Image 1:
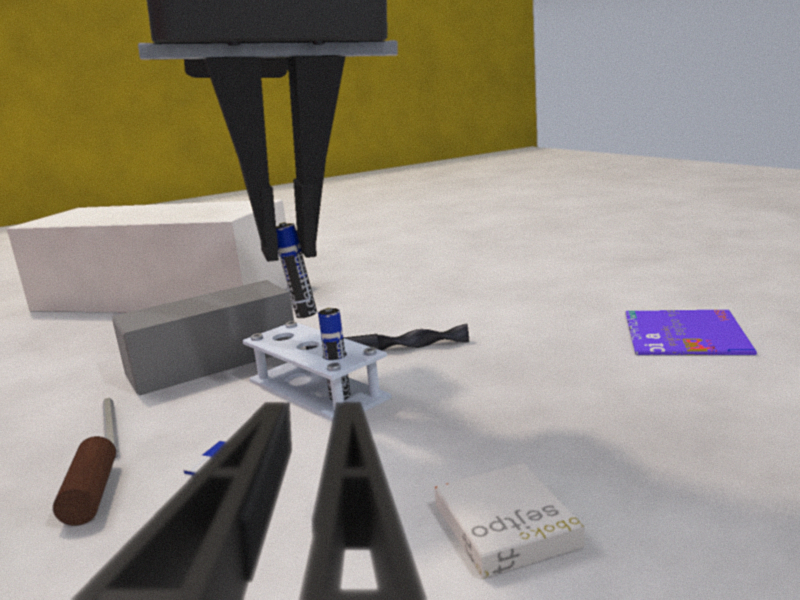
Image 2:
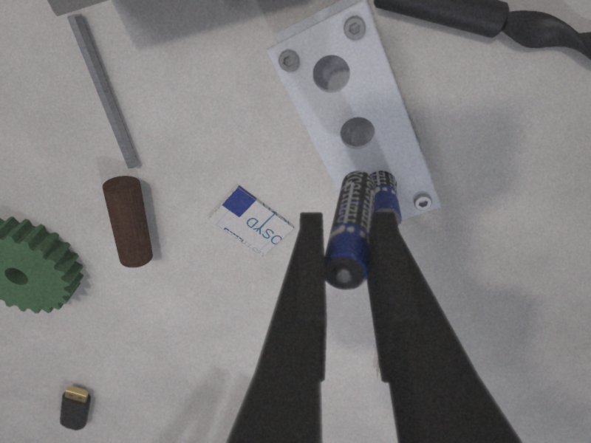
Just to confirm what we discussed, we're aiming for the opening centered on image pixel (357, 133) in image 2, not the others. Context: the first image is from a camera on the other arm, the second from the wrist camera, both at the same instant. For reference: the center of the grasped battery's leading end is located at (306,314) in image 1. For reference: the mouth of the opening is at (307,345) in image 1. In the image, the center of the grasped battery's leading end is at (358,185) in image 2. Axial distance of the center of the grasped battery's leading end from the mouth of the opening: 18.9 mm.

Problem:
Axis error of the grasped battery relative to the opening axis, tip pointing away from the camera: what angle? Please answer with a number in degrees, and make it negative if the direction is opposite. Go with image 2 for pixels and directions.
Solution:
3.9
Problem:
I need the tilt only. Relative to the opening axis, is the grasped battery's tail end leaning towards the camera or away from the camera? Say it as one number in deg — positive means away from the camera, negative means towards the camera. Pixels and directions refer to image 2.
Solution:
-3.9
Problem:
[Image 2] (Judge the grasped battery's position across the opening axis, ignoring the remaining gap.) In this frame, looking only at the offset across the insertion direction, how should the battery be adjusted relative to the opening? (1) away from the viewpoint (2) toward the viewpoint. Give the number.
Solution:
2
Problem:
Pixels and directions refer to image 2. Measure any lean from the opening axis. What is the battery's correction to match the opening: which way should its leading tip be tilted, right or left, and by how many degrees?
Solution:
Left, 5.6 degrees
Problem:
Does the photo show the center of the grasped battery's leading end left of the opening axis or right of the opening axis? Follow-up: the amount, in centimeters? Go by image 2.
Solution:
0.05 cm left
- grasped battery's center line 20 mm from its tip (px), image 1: (296,275)
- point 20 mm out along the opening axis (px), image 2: (359,161)
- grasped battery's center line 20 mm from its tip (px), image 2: (353,218)
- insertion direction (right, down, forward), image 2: [0.09, -0.58, 0.81]
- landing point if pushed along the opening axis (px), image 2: (357,157)
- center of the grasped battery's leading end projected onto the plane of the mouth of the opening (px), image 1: (312,351)
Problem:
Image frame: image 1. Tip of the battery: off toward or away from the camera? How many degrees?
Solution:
Toward, 2.4°
